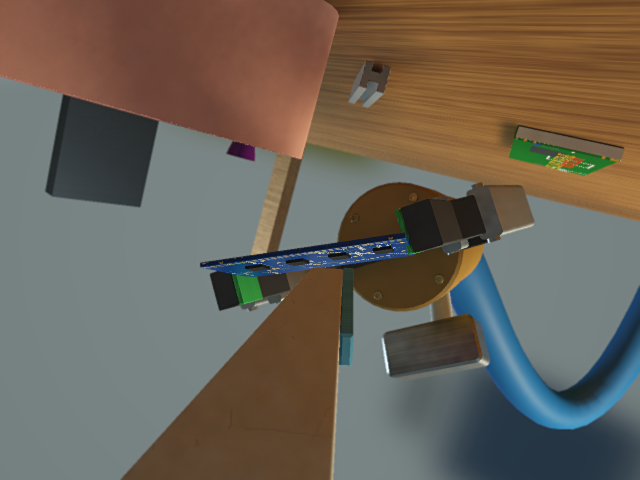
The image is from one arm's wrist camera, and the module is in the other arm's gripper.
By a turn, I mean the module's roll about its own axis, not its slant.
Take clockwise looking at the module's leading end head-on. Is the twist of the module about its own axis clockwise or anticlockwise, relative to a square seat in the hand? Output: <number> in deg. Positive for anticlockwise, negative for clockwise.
-7.2
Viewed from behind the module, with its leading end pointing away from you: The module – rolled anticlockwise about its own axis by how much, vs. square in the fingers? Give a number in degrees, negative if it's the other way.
7.2
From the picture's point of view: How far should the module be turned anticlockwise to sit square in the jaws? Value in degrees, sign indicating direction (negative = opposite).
7.2
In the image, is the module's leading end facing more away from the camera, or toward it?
Toward
